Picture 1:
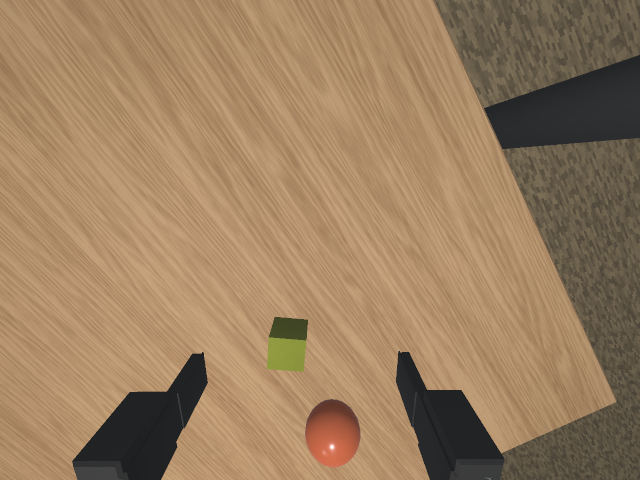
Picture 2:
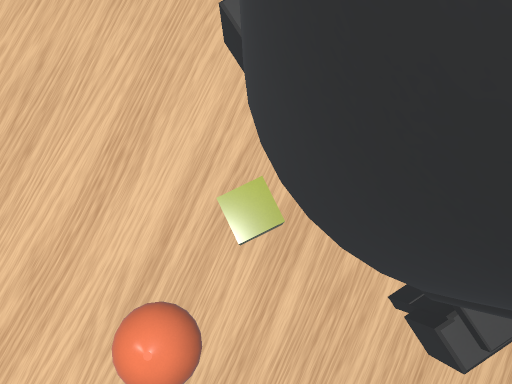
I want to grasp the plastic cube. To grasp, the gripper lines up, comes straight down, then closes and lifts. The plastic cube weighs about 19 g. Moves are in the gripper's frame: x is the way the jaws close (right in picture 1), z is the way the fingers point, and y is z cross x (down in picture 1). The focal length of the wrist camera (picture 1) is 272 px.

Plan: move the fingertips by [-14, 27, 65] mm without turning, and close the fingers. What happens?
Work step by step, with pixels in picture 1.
Open fingertips: [226, 335] and [353, 334]
Their height above the table: 16 mm
Way in: clear.
The fingers overlap it by 12 mm from their tips.
Width at the pads: 28 mm
Once gripped, the pads press on it head-on.
Weight: about 19 g
Center of mass: [288, 343], 8 mm horizontally from the middle of where it's gripped
The pads can hold that.
Answer: It's held firmly, and lifts cleanly.

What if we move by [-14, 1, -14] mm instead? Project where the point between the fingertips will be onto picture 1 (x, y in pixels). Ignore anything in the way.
[270, 391]

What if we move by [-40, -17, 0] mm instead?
[219, 338]
